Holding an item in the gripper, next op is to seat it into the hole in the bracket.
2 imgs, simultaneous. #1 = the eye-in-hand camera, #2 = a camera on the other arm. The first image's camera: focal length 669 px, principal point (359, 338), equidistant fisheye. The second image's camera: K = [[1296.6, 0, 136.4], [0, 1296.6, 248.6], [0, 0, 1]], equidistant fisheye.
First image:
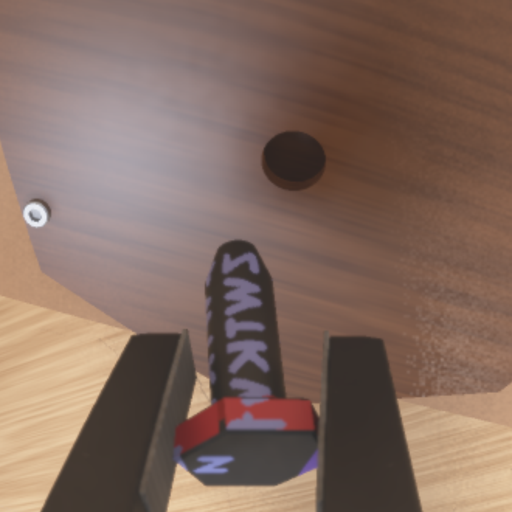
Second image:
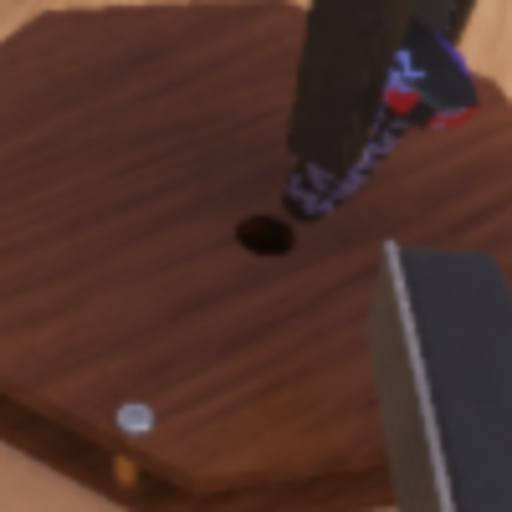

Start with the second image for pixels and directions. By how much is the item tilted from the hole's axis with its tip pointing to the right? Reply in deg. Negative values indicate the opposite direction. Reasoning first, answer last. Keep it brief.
Tip at (299, 207)
30 mm back along its center line: (403, 84)
If it were straight, that would be at (327, 54)
The difference has a component of 80.5 px to the right
At about 6.63 px/mm, that's 80.5 / 6.63 = 12.1 mm
Its tail end leans asin(12.1 / 30) = 24° that way, so its tip points to the left
=> -24

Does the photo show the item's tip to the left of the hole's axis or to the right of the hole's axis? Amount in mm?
4.8 mm right

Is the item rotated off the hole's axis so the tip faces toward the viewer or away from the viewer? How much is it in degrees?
1° away

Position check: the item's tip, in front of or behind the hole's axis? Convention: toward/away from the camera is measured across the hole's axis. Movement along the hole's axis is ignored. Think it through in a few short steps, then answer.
The second image: tip at (299, 207), hole at (266, 235)
The first image: tip at (236, 253), hole at (293, 161)
Let g be the gap along the axis, d the offset away from the second image's camera, and s the offset to the right in the second image
s ≈ 4.8 mm
In the second image it looks 5.5 mm out along the axis: 0.77 g + 0.64 d - 0.01 s = 5.5
In the first image it looks 16.2 mm out along the axis: 0.37 g - 0.58 d + 0.73 s = 16.2
Solving: g = 16.6 mm, d = -11.3 mm
=> in front
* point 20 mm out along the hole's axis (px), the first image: (282, 210)
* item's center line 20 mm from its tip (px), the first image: (245, 361)
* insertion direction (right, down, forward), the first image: [-0.01, -0.59, 0.80]
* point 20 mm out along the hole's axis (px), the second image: (281, 146)
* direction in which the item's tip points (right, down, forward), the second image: [-0.45, 0.60, 0.66]
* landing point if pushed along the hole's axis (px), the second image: (285, 282)
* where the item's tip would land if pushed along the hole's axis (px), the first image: (250, 208)
